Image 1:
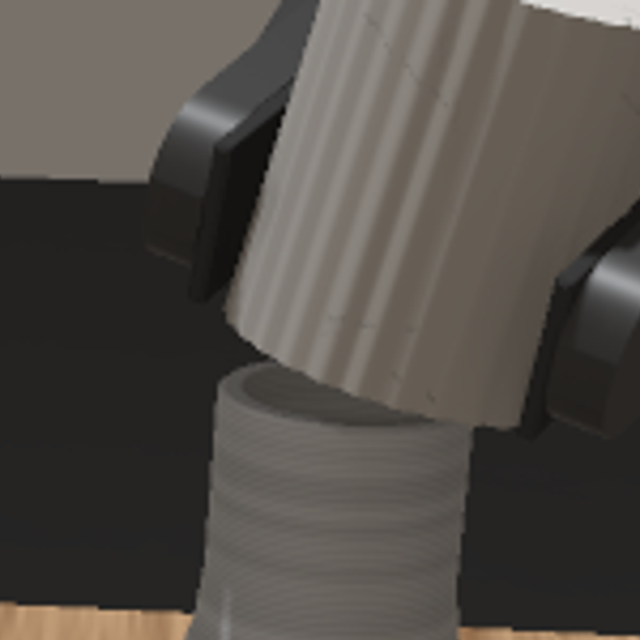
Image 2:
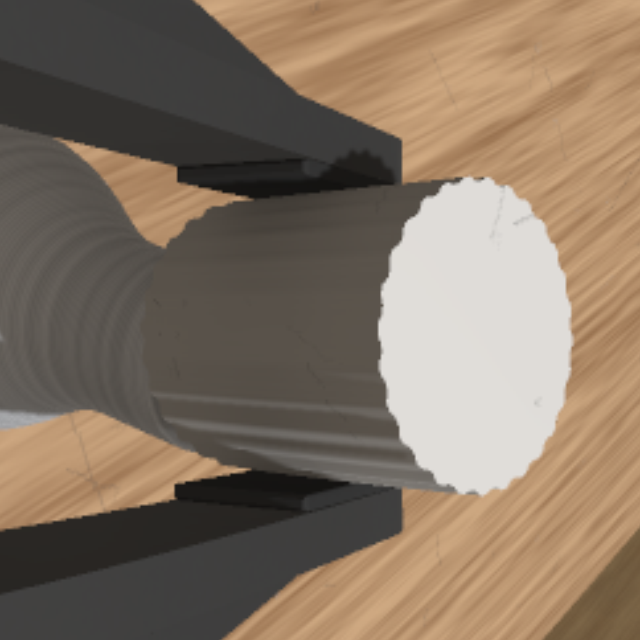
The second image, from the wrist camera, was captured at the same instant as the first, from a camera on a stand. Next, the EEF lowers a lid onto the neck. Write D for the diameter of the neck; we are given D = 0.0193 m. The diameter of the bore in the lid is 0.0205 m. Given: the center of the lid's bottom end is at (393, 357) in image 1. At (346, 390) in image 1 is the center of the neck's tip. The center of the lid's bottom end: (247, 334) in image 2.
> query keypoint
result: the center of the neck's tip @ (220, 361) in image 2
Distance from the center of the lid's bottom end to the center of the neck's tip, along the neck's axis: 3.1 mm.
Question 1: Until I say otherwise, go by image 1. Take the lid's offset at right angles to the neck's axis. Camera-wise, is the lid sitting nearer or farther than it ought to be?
nearer

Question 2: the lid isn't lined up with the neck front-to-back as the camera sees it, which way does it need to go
back, away from the camera

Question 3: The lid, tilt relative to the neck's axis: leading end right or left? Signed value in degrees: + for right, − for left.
-13

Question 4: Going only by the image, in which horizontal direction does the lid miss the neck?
Rightward

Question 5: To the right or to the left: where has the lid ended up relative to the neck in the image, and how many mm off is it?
To the right, 3.3 mm
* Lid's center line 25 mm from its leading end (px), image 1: (504, 29)
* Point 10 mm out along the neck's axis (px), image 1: (357, 259)
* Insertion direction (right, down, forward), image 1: [-0.02, 0.89, 0.45]
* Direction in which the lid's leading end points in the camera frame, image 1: [-0.24, 0.85, 0.47]
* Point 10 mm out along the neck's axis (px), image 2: (292, 386)
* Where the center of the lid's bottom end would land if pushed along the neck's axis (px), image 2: (226, 327)
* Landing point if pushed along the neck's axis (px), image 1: (389, 398)
